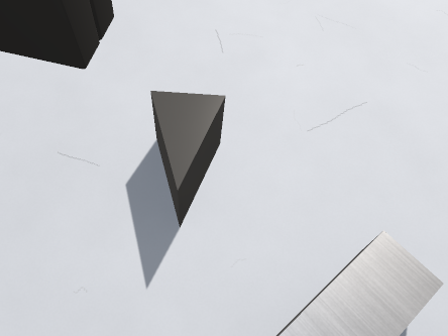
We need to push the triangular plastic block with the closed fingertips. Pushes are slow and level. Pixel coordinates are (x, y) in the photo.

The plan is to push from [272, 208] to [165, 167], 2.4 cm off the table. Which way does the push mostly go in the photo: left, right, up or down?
left

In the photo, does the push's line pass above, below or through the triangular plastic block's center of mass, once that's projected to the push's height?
Below it

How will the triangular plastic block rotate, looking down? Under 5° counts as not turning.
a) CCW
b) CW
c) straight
b
